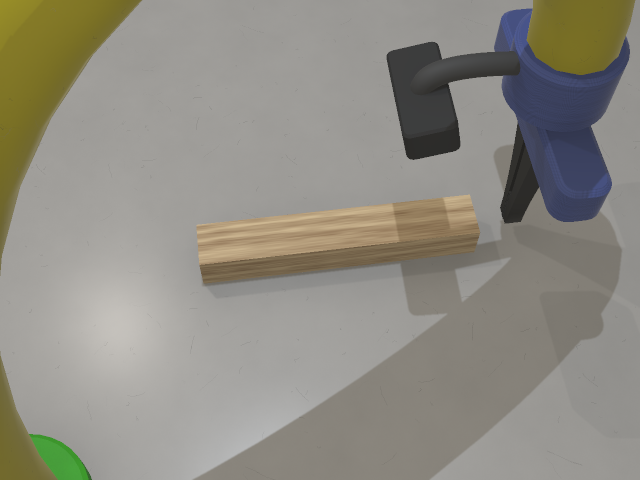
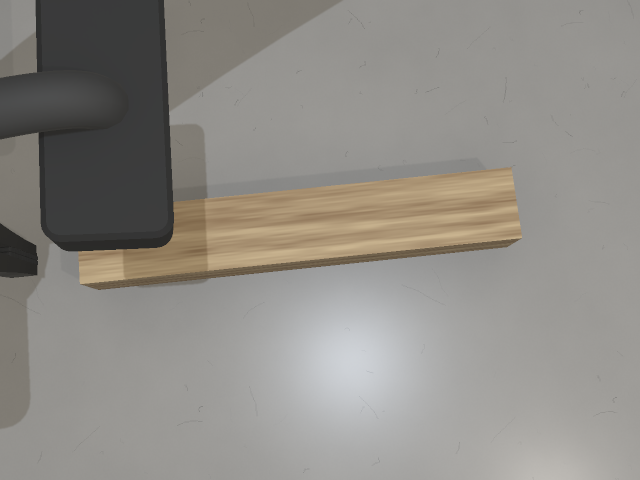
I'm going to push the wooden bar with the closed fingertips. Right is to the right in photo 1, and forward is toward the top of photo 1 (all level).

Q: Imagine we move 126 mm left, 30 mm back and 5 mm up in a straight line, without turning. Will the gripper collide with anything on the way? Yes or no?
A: Yes
